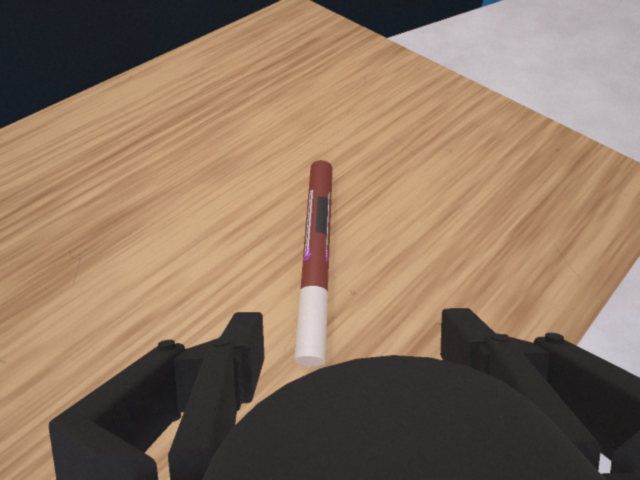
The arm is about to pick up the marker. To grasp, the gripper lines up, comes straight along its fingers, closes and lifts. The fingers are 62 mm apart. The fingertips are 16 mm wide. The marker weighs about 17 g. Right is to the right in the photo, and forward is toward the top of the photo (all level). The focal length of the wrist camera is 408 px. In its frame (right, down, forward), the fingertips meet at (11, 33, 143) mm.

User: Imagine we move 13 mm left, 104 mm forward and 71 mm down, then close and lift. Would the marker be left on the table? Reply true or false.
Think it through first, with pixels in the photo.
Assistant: Open fingertips: (270, 222) and (367, 221)
Their height above the table: 11 mm
Way in: clear.
The fingers overlap it by 15 mm from their tips.
Width at the pads: 15 mm
Once gripped, the pads press on it about 5° from head-on.
Weight: about 17 g
Center of mass: (316, 249)
The pads can hold that.
Answer: false

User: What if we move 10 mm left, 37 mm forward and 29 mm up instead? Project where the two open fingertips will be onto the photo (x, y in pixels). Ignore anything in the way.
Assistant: (231, 201) and (410, 198)

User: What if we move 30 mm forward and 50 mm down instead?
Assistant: (281, 316) and (407, 313)

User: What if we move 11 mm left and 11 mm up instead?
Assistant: (227, 323) and (416, 320)

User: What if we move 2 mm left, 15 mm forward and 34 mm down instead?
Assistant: (271, 333) and (412, 331)

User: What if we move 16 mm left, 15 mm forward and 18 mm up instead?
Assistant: (214, 274) and (398, 271)

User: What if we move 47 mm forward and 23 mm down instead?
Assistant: (278, 258) and (412, 256)

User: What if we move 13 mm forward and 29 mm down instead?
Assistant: (274, 333) and (419, 330)
